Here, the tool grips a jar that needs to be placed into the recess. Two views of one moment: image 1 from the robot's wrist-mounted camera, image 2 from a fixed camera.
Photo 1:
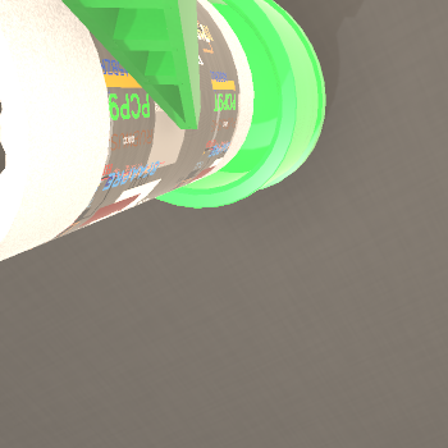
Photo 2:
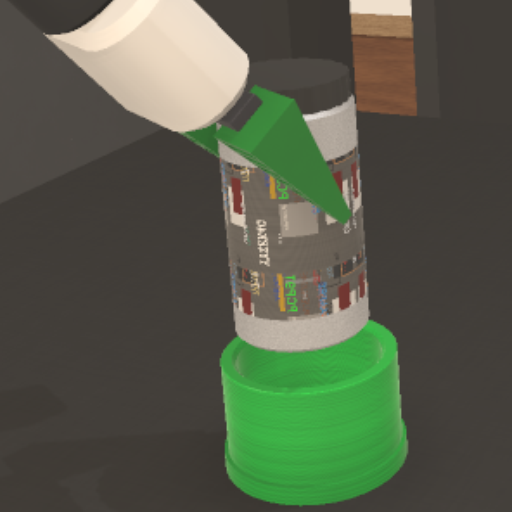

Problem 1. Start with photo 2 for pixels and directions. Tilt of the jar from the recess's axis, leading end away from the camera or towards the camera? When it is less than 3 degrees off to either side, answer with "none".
none

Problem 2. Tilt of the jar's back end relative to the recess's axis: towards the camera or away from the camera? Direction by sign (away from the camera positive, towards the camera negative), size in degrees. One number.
0.2

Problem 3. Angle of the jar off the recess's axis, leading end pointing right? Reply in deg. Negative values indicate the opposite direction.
0.1

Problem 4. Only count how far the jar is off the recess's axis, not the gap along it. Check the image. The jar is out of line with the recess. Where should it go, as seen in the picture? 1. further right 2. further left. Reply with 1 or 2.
1

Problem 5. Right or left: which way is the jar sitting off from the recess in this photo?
left

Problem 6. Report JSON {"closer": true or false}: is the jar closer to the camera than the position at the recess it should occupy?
{"closer": true}

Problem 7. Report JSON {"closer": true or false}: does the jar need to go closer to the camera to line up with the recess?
{"closer": false}
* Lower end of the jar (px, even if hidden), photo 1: (160, 85)
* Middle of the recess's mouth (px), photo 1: (181, 93)
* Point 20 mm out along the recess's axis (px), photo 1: (154, 93)
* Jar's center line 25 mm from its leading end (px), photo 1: (119, 84)
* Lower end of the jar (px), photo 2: (302, 323)
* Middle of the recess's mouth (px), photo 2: (309, 350)
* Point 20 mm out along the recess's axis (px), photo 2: (306, 311)
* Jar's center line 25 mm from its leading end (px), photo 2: (298, 274)
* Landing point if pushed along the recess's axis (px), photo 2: (304, 352)
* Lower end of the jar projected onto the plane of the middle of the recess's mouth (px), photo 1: (179, 86)
